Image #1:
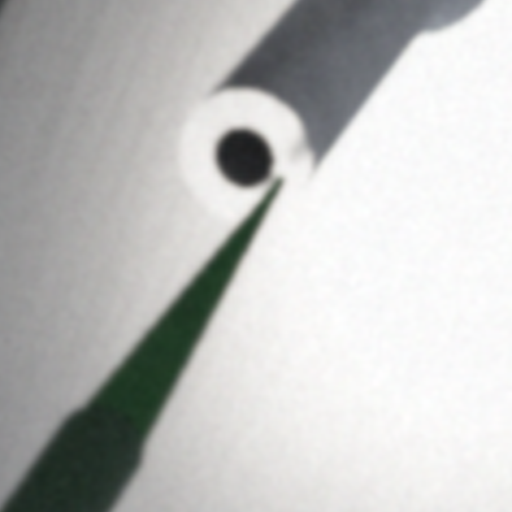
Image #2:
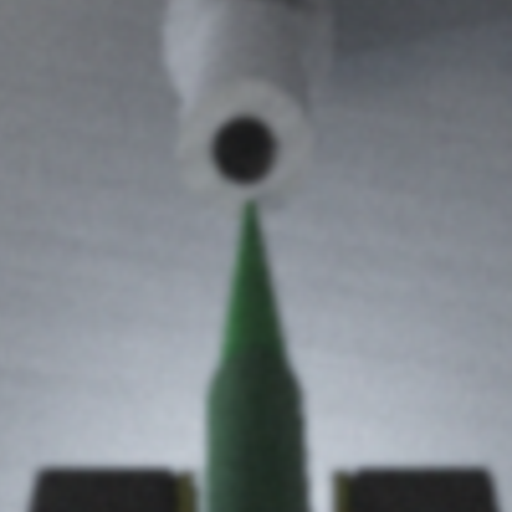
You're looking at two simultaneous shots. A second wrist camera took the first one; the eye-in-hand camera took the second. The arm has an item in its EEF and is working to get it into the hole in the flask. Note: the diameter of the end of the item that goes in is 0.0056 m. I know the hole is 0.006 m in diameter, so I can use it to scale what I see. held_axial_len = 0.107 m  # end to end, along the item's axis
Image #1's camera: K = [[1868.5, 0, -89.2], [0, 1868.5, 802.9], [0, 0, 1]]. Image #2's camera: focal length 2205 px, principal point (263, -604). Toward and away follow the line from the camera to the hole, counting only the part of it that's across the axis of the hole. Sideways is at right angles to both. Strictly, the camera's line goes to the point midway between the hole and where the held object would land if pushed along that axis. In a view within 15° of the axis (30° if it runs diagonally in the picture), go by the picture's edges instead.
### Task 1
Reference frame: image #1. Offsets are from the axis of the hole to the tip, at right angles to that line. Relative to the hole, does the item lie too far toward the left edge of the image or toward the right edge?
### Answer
It lies too far toward the right edge.

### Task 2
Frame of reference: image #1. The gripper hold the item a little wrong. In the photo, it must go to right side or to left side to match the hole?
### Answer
Left side

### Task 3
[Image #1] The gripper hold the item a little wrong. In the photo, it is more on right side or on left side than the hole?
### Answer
Right side

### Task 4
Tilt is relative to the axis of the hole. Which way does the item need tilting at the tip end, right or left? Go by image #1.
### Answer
Right
